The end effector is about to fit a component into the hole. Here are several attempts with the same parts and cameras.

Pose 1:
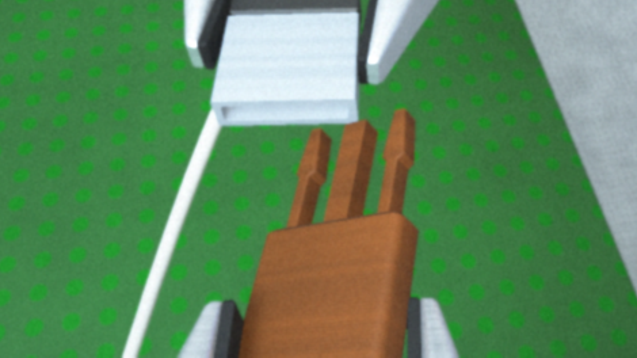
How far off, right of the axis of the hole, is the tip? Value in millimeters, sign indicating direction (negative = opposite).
13.9
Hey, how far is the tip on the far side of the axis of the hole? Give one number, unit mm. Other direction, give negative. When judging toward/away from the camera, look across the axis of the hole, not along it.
-2.2

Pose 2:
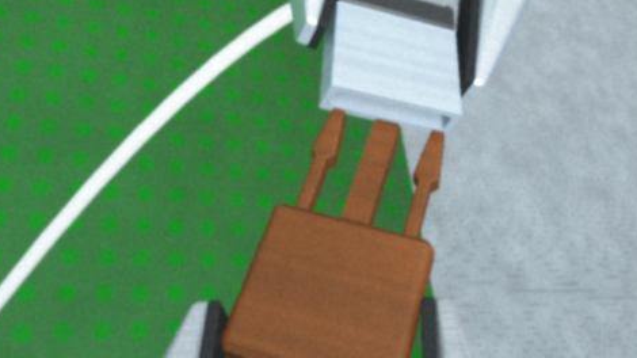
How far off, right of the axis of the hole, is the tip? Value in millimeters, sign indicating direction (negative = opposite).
-0.5
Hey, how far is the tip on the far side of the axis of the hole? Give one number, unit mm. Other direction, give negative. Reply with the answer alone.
-4.9

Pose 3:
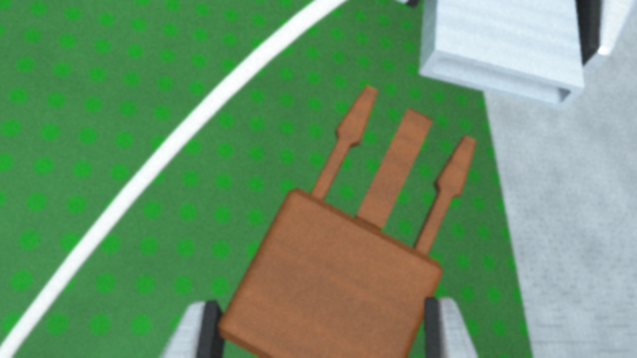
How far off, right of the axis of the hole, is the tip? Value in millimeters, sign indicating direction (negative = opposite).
-13.3
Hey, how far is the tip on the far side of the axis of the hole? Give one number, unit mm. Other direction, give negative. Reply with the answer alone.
5.1

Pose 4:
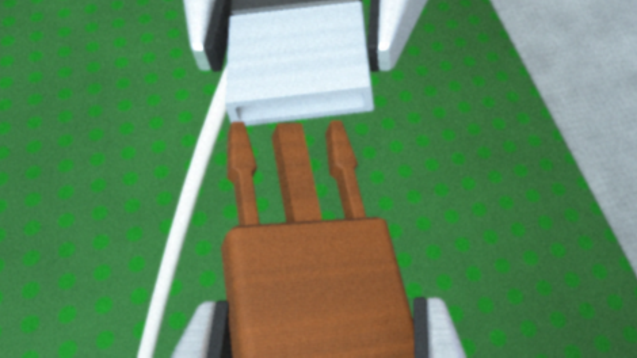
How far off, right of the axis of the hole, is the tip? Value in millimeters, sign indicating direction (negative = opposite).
-2.7
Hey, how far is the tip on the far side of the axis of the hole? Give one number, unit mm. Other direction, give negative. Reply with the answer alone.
0.5
